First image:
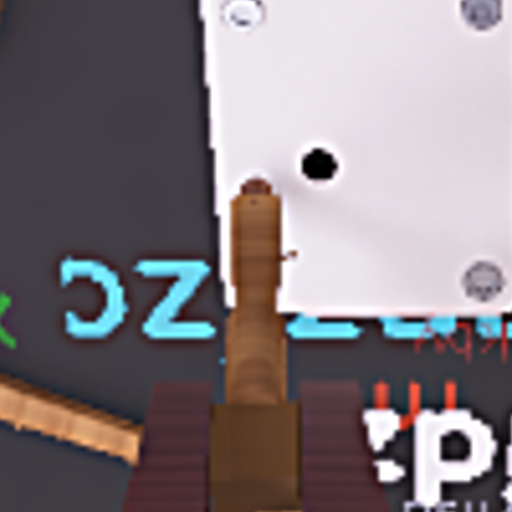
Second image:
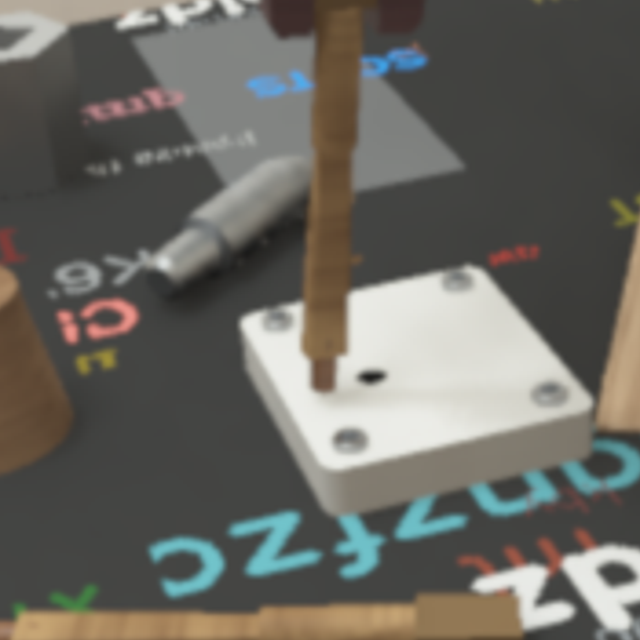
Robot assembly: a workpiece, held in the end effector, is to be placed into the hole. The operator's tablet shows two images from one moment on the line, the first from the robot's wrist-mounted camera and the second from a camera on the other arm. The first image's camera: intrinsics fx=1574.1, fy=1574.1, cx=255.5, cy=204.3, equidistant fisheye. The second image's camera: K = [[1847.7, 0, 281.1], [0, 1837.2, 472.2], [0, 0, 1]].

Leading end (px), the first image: (255, 190)
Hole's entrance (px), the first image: (319, 165)
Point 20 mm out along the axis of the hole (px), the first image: (304, 226)
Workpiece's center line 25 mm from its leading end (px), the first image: (255, 271)
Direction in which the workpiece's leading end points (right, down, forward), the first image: [0.00, -0.41, 0.91]
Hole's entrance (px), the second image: (371, 376)
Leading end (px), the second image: (322, 387)
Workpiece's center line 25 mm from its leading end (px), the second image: (329, 238)
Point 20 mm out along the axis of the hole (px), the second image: (362, 262)
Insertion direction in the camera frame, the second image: [0.10, 0.83, 0.55]
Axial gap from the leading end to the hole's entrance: 1.9 mm
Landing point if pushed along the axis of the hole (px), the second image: (323, 397)
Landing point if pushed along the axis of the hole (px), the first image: (257, 185)

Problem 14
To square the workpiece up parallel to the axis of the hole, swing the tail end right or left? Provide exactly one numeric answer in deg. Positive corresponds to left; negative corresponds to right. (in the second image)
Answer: 7.2

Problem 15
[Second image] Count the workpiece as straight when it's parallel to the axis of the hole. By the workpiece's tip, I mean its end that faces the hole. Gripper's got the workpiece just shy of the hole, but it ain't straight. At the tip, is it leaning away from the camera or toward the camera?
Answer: Toward

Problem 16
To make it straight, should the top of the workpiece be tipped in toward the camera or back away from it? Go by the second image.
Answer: It should be tipped 1.6 degrees in toward the camera.

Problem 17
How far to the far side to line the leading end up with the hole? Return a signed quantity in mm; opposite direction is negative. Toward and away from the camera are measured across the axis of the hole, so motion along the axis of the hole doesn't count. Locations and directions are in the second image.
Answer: 5.0

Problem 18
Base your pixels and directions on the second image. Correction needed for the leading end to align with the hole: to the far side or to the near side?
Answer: Far side

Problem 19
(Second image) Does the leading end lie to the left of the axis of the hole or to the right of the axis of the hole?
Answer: Left

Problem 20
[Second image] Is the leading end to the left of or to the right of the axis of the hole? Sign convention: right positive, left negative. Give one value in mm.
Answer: -7.7

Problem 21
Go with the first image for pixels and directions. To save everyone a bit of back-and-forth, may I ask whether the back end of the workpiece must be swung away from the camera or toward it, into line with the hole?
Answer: Away

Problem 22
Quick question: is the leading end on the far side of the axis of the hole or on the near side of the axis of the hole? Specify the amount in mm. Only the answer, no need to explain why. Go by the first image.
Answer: 5.4 mm to the far side

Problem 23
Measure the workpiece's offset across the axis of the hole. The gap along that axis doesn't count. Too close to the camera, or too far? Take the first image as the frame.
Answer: Too far.
